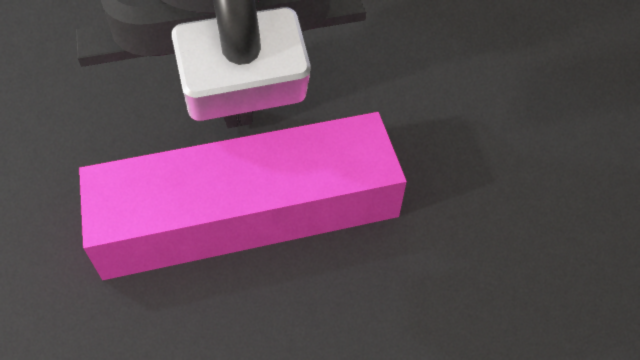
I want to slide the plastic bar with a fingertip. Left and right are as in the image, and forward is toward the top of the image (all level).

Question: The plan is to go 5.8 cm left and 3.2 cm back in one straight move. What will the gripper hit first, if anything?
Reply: Nothing
